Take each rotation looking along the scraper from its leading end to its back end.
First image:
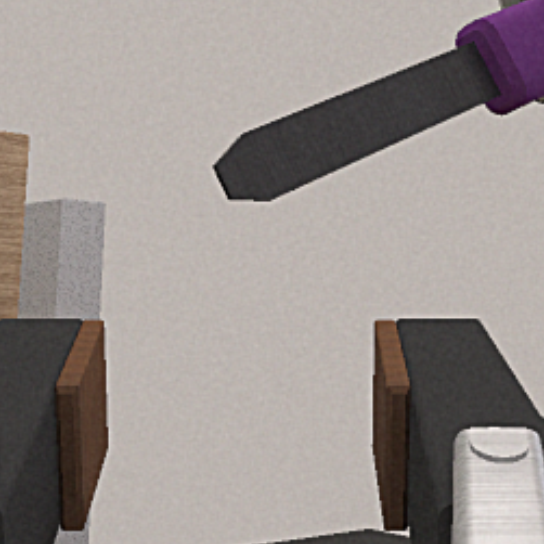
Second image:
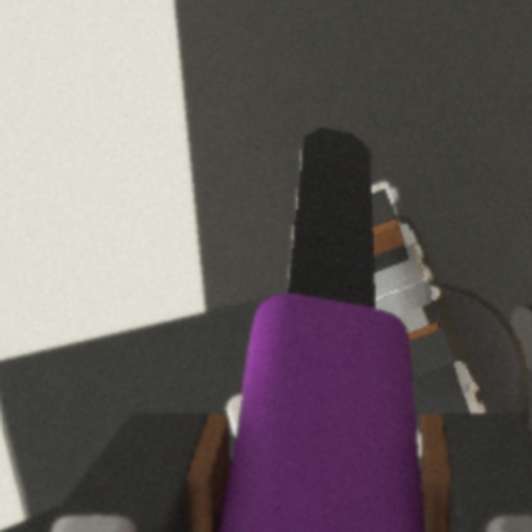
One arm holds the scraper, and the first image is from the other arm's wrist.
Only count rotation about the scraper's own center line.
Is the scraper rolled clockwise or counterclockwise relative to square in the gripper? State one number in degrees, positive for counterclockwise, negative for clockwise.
12
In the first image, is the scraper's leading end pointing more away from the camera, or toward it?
Toward
